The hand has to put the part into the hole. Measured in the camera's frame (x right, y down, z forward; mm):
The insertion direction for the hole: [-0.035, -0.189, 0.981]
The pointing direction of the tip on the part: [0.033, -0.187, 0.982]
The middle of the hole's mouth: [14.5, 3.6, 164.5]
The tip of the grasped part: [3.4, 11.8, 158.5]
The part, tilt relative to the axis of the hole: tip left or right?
Right
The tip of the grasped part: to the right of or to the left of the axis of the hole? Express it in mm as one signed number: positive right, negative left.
-11.4
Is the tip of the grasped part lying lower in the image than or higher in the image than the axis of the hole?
Lower
